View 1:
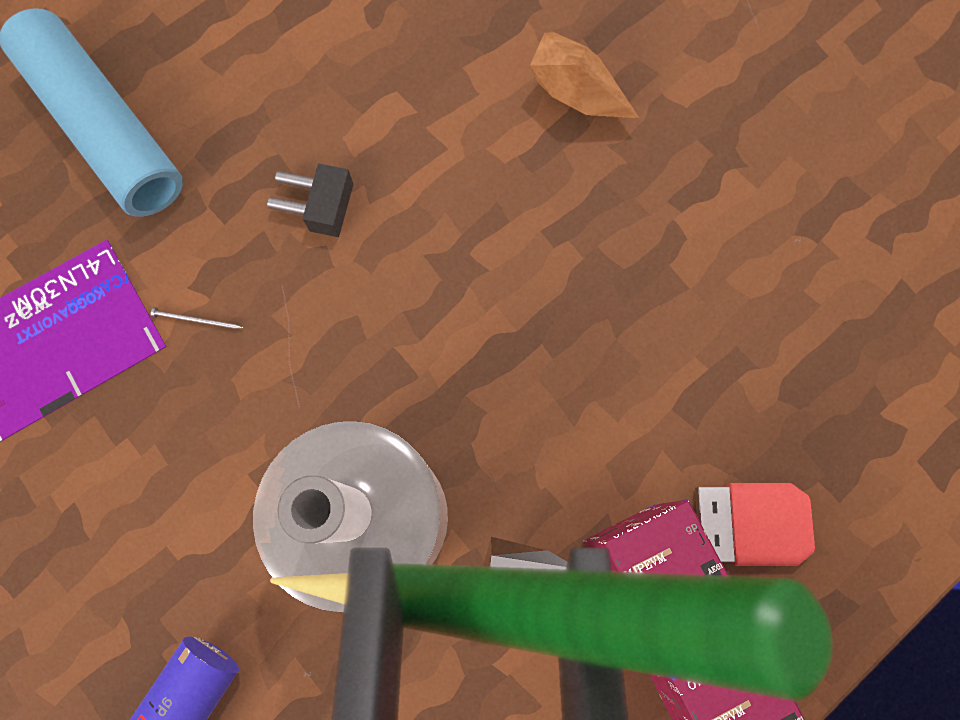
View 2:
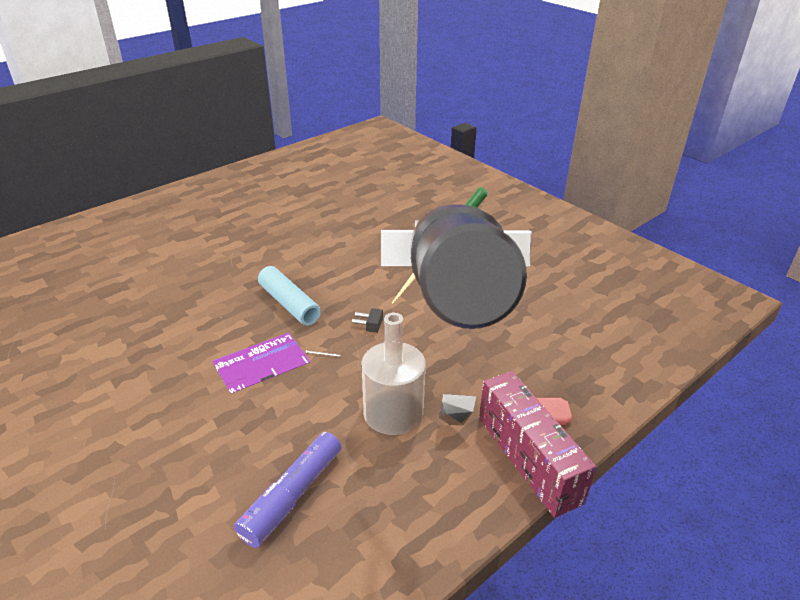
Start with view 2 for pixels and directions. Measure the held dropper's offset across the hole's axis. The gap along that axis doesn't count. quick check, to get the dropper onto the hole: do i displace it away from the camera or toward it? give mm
away from the camera, 14.8 mm
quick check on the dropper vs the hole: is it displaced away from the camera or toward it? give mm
toward the camera, 14.8 mm
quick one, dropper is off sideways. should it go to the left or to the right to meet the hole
to the right
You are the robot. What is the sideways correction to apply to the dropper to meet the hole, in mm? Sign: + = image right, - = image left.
+1.0 mm
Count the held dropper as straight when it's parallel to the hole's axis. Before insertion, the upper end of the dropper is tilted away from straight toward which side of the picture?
Right
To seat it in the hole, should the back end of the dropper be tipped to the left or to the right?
left
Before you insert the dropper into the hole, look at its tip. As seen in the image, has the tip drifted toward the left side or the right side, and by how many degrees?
The left side, 33 degrees
